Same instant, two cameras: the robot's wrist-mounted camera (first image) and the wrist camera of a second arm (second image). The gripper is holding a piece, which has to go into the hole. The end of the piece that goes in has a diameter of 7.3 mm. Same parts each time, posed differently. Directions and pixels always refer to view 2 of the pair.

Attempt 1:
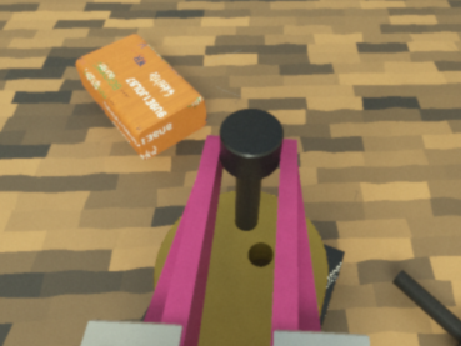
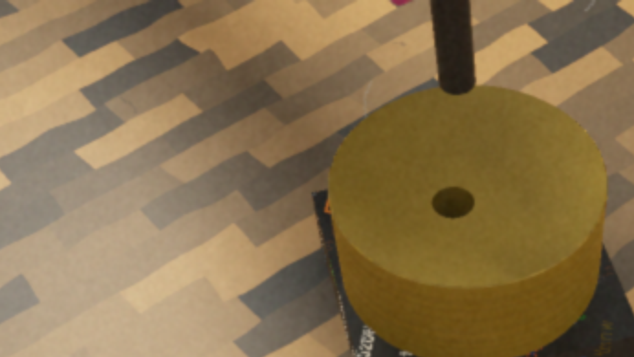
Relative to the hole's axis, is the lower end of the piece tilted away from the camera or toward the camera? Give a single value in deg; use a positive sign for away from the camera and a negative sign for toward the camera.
3
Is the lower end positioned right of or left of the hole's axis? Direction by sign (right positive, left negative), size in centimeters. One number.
0.19

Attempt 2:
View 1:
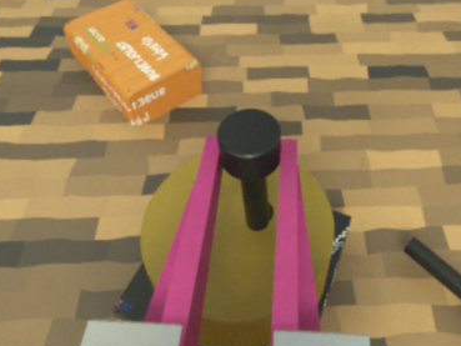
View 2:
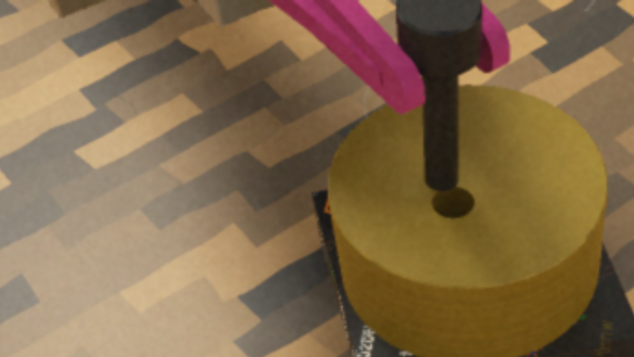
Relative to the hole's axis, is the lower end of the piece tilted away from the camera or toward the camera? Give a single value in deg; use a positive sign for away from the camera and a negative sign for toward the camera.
-1
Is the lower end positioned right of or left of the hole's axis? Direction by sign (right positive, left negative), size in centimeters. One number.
-0.22
